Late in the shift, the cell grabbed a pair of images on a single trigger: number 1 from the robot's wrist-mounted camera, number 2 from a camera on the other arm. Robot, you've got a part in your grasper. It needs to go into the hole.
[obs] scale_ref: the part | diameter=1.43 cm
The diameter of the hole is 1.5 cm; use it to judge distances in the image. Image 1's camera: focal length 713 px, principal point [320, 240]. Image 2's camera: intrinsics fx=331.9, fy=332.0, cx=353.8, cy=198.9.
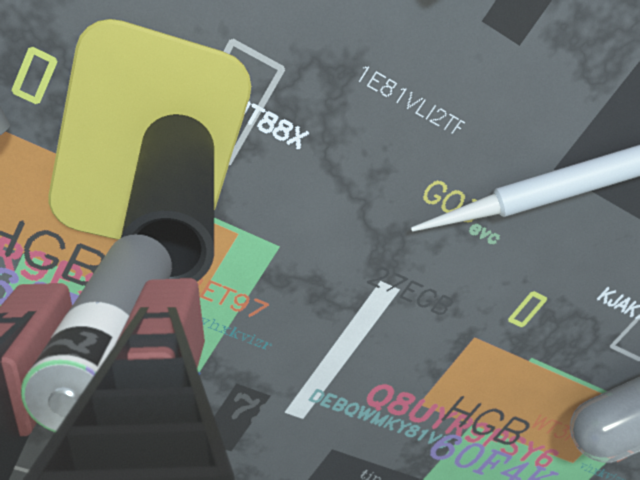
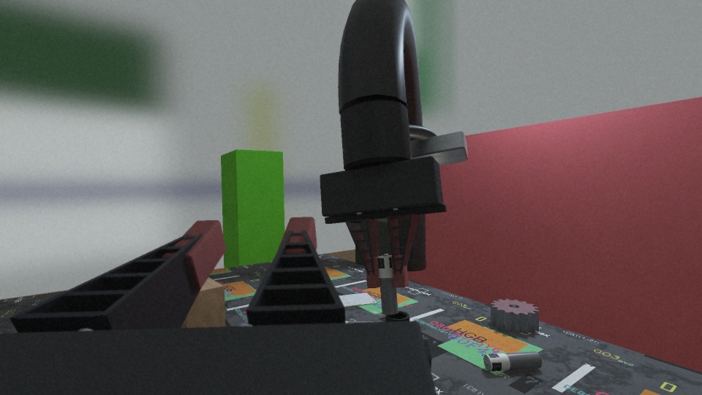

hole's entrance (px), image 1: [167, 251]
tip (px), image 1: [139, 263]
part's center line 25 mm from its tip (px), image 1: [109, 320]
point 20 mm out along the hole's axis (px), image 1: [161, 304]
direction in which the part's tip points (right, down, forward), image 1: [0.00, -0.40, 0.92]
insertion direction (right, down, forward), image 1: [-0.13, -0.51, 0.85]
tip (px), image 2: [390, 313]
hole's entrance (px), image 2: [397, 315]
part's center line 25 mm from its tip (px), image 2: [387, 284]
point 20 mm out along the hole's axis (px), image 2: [397, 292]
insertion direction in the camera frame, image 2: [0.01, 1.00, 0.04]
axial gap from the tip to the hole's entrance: 1.3 mm
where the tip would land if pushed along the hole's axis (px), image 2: [390, 314]
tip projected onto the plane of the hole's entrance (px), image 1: [140, 260]
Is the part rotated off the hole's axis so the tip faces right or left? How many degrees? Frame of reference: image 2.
4° right
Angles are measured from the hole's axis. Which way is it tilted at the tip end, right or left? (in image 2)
right
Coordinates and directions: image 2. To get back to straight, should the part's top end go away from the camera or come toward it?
Toward
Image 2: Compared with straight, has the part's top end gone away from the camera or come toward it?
Away
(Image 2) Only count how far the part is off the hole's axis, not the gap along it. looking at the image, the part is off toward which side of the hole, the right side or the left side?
the left side
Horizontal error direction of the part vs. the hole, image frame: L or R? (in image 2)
L
